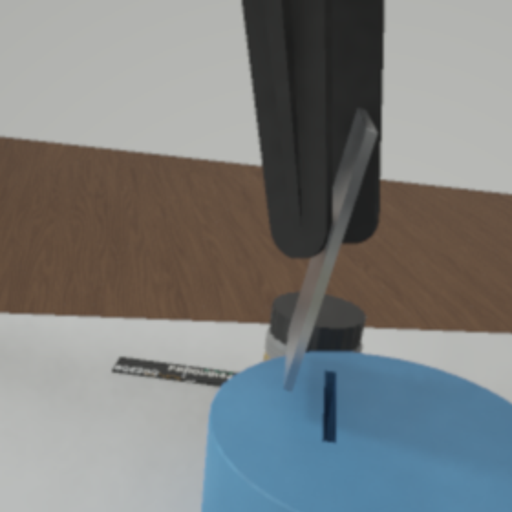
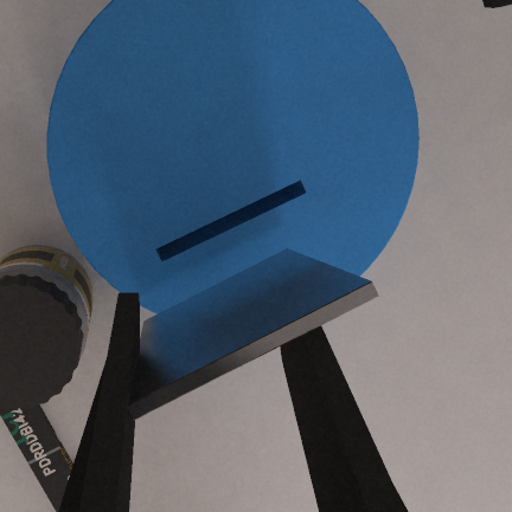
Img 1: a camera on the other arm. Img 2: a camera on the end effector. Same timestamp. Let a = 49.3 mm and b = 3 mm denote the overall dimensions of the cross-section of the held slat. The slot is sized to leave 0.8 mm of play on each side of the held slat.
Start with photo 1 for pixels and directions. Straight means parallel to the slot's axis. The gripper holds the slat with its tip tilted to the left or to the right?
The tip is tilted to the left.
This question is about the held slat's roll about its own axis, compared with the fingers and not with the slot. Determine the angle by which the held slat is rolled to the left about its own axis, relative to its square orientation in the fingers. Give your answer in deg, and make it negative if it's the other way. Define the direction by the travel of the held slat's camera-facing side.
-27
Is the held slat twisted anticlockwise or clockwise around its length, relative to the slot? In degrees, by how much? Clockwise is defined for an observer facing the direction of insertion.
1 degree anticlockwise
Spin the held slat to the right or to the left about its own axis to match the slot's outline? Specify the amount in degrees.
1 degree left
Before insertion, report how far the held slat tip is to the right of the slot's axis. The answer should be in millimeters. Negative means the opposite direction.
-16
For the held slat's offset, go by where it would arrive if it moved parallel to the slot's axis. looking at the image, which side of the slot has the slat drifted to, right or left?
left
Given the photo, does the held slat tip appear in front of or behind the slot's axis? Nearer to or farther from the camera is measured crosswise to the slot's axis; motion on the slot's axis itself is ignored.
Behind
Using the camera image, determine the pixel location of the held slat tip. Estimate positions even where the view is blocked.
(290, 358)
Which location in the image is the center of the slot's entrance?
(330, 403)
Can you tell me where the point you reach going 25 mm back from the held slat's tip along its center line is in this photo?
(311, 292)
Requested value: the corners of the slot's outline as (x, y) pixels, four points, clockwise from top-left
(324, 370), (336, 372), (336, 443), (322, 441)
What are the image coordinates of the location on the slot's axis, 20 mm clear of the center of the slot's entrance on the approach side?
(339, 349)
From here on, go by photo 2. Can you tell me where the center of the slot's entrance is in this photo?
(231, 220)
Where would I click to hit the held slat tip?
(217, 288)
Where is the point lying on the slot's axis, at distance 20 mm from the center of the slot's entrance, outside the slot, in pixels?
(242, 232)
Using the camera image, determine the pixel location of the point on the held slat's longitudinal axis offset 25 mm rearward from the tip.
(225, 301)
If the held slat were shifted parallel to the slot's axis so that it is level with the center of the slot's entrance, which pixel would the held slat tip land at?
(214, 281)
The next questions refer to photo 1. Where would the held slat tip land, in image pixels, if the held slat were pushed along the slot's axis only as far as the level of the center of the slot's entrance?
(287, 379)
